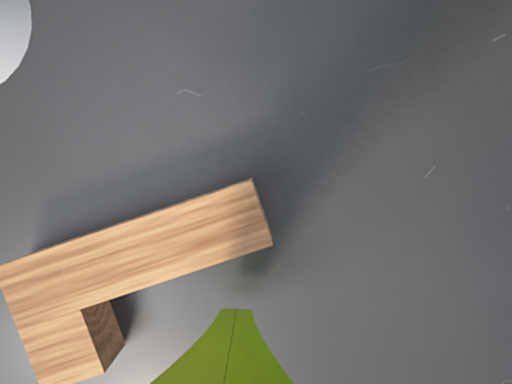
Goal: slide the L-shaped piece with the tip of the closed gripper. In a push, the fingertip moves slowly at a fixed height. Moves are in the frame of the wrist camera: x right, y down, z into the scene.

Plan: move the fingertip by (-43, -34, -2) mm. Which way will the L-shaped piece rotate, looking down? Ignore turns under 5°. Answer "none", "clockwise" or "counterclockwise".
counterclockwise
